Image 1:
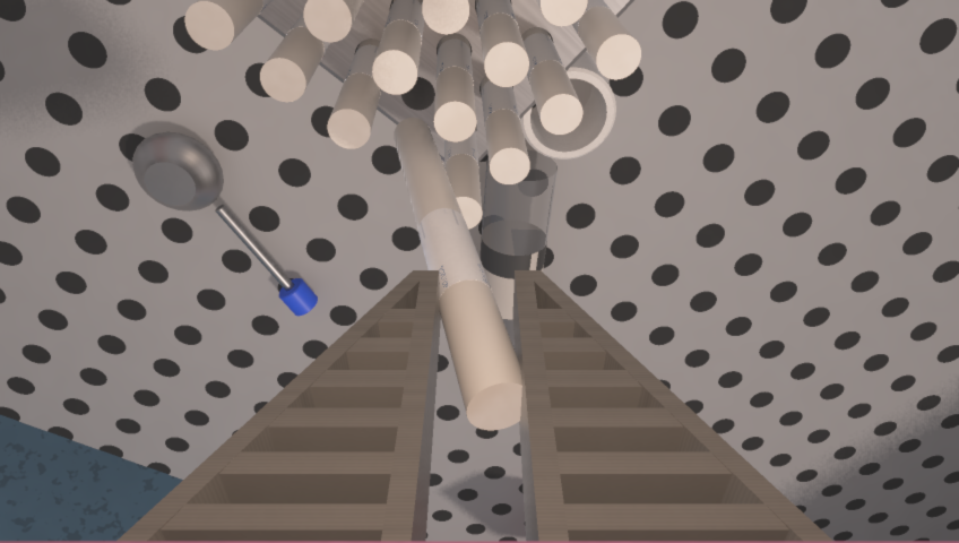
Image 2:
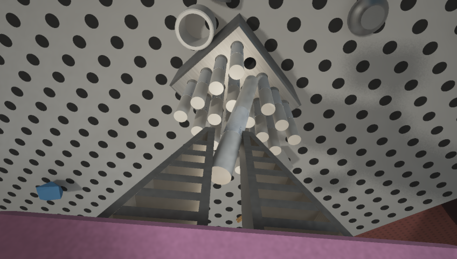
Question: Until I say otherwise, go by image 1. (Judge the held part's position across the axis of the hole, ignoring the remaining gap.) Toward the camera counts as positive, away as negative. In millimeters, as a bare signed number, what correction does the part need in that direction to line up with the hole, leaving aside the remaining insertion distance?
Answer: -1.3

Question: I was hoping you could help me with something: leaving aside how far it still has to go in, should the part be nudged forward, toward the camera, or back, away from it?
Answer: back

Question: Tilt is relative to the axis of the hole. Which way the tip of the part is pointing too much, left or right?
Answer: It points too much to the left.

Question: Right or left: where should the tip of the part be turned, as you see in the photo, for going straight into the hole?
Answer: right

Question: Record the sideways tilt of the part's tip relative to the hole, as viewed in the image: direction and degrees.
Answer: Left, 10°
